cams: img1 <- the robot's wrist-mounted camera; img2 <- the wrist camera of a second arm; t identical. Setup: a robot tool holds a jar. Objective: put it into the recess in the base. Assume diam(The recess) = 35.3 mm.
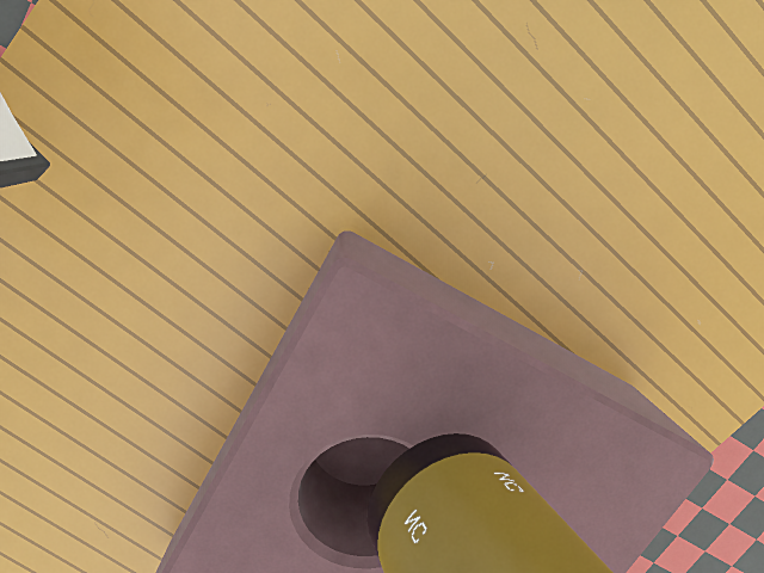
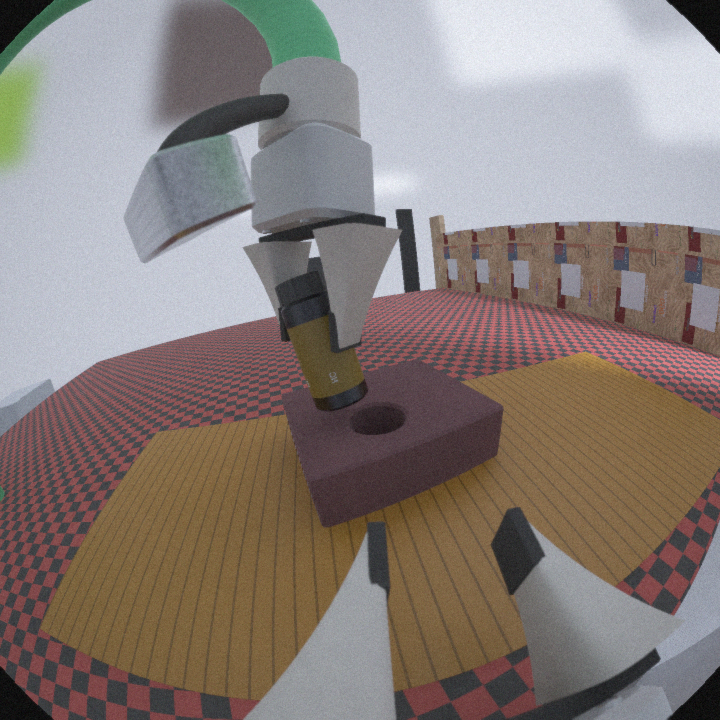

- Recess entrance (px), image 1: [368, 504]
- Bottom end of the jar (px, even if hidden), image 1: [437, 497]
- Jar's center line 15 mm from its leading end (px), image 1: [468, 546]
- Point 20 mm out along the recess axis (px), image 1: [370, 567]
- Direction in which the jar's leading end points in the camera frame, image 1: [-0.30, -0.24, 0.92]
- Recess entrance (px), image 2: [377, 416]
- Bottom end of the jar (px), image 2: [343, 400]
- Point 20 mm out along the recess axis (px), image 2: [373, 388]
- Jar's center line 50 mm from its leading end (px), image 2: [314, 321]
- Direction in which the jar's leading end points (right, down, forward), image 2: [0.32, 0.93, 0.18]
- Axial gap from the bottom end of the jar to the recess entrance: 14 mm
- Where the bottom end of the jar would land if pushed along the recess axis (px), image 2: [346, 419]
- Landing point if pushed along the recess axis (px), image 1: [429, 460]
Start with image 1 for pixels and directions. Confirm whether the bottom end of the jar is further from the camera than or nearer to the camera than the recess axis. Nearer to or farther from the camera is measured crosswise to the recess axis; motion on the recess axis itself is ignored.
Nearer
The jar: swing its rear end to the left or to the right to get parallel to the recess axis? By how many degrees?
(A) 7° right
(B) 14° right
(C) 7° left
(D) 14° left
D
